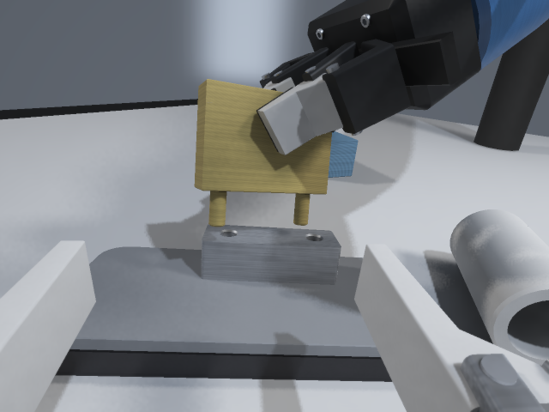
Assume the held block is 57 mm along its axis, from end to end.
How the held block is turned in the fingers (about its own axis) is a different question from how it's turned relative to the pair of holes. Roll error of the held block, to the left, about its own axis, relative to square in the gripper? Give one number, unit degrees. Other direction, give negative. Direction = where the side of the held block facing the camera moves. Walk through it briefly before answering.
Across its leading end, its midline runs from [209, 225] to [306, 224]
Square in the fingers, that would run from [209, 225] to [306, 224]
So it's rolled about 0°
Answer: 0
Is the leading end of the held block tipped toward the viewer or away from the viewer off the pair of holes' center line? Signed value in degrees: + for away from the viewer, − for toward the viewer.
-9
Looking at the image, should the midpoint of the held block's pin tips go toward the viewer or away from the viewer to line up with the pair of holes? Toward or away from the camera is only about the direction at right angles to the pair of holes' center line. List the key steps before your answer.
Leading end at [261, 225], pair of holes at [271, 235]
Gap along the axis ≈ 7.3 mm
Pushed straight in, it lands at [259, 240]
Its miss has a component of 5.7 px toward the viewer
Scale that way ≈ 0.79 px/mm
Offset = 5.7 / 0.79 = 7.2 mm
Answer: Away
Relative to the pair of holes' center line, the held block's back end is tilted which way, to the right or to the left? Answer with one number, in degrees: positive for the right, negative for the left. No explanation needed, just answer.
0
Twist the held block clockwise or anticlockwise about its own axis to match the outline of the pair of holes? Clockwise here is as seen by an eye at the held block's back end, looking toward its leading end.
Clockwise
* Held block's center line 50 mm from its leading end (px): [268, 111]
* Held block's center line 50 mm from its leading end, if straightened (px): [269, 109]
